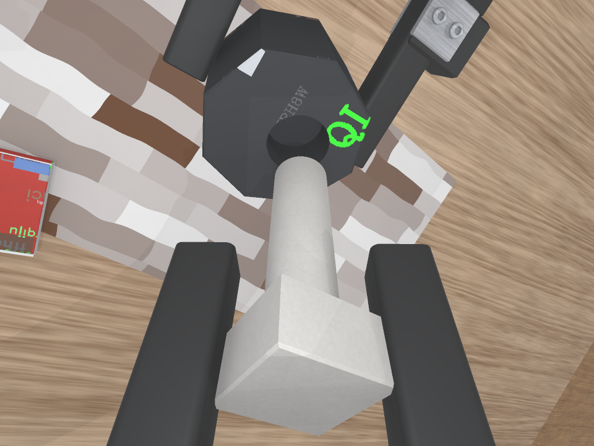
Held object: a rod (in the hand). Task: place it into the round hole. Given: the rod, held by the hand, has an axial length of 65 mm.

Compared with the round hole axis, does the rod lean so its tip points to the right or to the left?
Right
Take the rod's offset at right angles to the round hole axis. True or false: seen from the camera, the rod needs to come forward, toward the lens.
True
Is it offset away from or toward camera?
Away
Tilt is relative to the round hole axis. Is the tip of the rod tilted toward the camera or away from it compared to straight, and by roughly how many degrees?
Away from the camera, 4°
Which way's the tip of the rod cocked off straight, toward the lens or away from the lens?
Away
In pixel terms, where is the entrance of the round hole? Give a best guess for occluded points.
(298, 144)
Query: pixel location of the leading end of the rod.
(300, 179)
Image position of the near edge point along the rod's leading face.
(297, 156)
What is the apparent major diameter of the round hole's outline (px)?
63 px
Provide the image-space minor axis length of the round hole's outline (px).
55 px
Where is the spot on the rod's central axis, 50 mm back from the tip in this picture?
(301, 320)
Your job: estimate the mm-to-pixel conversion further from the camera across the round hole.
3.0
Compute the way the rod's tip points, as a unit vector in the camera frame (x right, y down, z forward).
[0.00, -0.64, 0.76]
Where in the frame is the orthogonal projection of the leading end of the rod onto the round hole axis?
(299, 154)
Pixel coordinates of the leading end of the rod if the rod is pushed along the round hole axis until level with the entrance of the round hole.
(299, 169)
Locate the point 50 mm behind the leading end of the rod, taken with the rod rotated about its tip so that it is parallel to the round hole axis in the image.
(322, 327)
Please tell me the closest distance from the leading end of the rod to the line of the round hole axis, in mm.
8.7 mm
